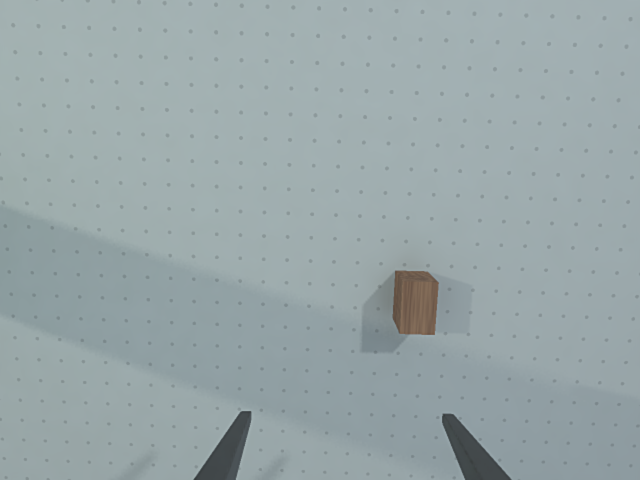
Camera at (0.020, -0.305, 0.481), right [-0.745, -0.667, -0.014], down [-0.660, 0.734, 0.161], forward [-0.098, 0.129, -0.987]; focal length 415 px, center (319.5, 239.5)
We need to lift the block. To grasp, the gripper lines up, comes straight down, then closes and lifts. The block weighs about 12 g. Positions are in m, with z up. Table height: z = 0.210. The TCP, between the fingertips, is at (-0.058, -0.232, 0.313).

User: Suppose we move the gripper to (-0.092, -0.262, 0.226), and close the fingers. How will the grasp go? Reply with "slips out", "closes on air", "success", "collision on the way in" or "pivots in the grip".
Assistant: closes on air

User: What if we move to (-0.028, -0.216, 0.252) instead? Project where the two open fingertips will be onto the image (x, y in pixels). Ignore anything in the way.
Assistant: (213, 343) and (357, 344)

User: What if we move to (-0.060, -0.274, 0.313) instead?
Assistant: (319, 351) and (516, 353)
